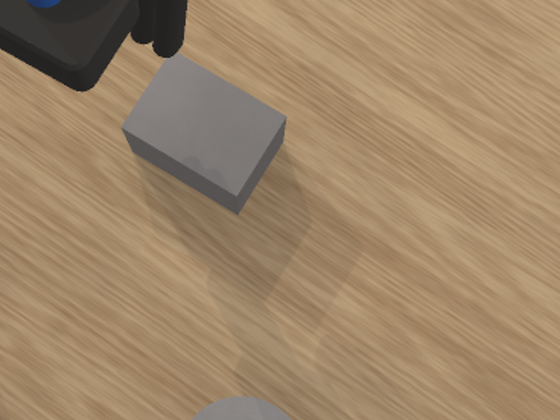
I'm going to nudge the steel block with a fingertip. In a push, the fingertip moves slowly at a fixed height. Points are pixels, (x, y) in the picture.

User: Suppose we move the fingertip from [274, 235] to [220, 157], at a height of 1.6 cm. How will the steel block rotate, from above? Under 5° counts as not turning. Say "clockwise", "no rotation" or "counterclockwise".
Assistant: no rotation
